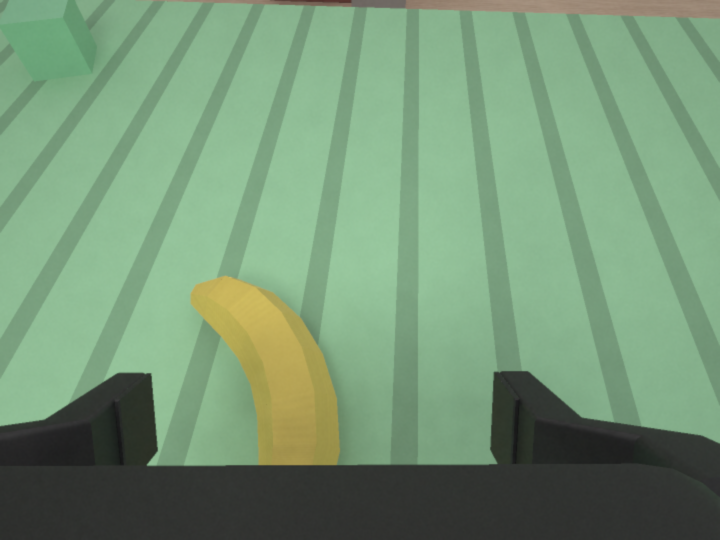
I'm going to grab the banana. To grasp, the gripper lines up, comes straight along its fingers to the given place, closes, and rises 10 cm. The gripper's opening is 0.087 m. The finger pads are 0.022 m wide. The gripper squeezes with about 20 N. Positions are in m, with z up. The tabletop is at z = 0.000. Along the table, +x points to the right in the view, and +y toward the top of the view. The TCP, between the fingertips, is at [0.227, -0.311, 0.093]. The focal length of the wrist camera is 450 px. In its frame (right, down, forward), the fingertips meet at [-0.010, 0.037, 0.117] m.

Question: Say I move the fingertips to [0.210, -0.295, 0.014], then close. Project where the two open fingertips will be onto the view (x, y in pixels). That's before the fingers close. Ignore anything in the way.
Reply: [195, 435] and [401, 434]

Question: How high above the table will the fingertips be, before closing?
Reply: 0.014 m

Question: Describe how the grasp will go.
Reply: It's held firmly, and lifts cleanly.

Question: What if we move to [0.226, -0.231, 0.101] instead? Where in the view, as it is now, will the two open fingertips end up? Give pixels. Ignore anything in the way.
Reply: [205, 175] and [454, 174]

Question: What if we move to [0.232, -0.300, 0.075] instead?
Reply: [202, 394] and [487, 393]
